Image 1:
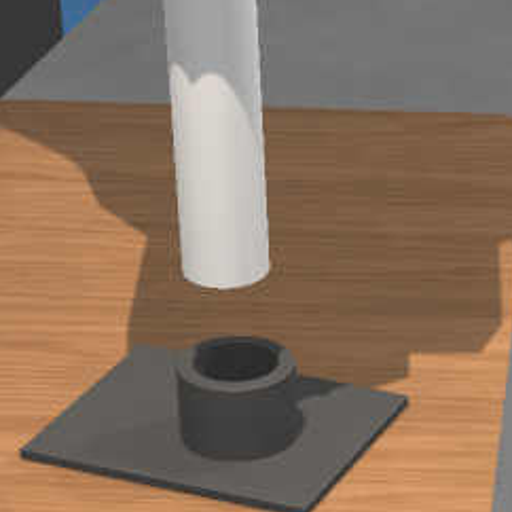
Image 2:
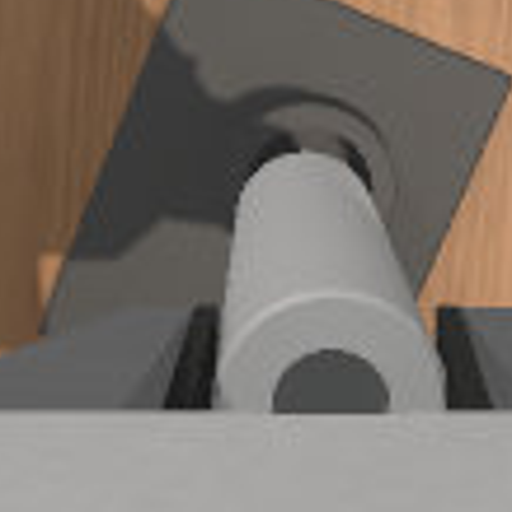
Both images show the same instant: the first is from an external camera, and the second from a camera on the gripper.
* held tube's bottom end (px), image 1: x=226, y=268
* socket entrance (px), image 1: x=235, y=361
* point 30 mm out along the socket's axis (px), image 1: x=229, y=254
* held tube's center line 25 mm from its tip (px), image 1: x=220, y=177
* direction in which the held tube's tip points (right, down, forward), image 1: [-0.02, 0.82, 0.57]
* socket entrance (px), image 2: x=308, y=189
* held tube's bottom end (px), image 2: x=305, y=219
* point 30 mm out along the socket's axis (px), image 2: x=306, y=216
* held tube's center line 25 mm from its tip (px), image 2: x=308, y=247
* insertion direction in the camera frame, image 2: [0.00, -0.20, 0.98]
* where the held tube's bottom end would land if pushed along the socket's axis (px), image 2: x=307, y=196
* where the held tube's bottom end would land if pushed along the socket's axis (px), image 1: x=231, y=361
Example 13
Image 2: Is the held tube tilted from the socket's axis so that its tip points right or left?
left
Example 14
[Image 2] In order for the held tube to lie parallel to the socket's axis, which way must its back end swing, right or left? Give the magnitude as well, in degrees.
2.1° left
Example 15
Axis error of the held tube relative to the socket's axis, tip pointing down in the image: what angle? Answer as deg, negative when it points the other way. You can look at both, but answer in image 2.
0.0
